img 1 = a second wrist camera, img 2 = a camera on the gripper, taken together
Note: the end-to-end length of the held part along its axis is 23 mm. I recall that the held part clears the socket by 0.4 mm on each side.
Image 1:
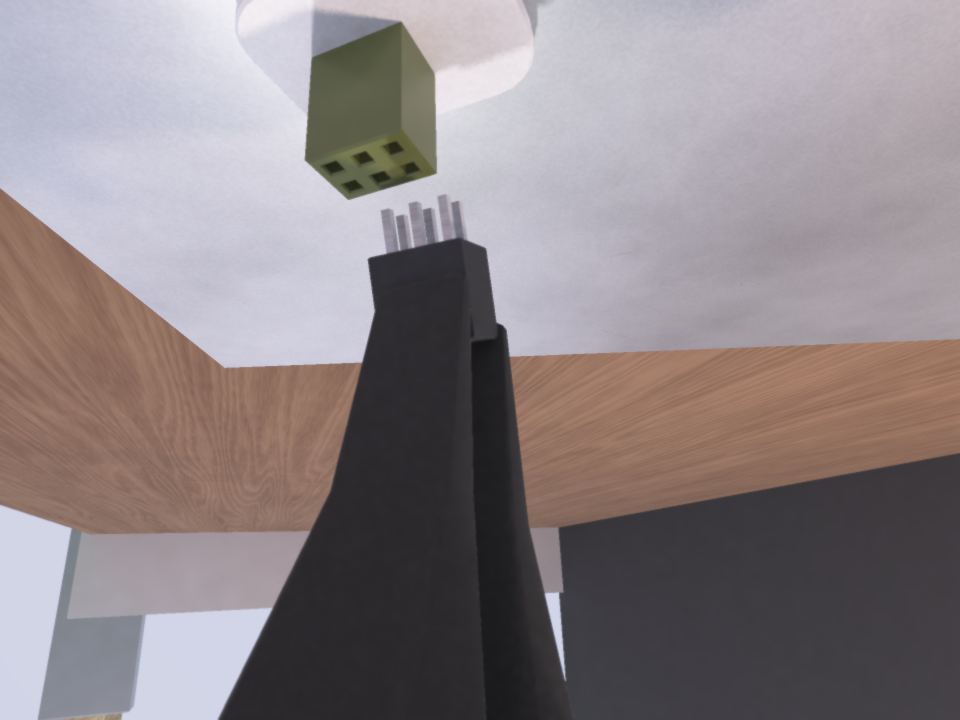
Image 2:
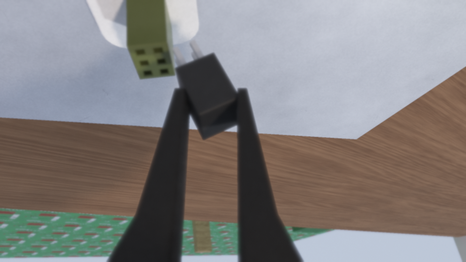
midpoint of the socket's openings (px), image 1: (372, 169)
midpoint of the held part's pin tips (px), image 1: (421, 206)
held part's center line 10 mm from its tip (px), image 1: (430, 267)
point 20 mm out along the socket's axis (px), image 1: (369, 288)
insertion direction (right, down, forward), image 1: [-0.04, -0.94, 0.33]
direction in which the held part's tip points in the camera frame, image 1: [-0.14, -0.99, 0.01]
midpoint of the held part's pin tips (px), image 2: (185, 56)
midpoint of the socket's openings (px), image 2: (152, 62)
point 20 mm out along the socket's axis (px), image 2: (155, 122)
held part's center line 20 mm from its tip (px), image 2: (215, 111)
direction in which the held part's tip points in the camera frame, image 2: [-0.45, -0.82, 0.36]
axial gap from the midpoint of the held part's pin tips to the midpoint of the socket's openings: 1.4 mm
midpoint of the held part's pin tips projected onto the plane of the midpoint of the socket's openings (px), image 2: (185, 52)
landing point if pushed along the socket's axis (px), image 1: (421, 199)
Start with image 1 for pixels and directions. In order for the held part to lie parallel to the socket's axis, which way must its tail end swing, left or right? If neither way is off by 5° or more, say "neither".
left
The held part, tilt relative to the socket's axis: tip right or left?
left
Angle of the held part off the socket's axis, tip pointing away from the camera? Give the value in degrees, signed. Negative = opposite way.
-18
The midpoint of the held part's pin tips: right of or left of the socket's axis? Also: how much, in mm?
right, 7.8 mm
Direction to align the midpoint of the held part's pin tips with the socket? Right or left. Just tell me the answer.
left
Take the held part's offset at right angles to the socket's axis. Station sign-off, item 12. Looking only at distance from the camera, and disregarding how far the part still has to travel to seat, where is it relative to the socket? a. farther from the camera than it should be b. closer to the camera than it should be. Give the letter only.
a
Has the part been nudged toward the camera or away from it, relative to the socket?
Away from it
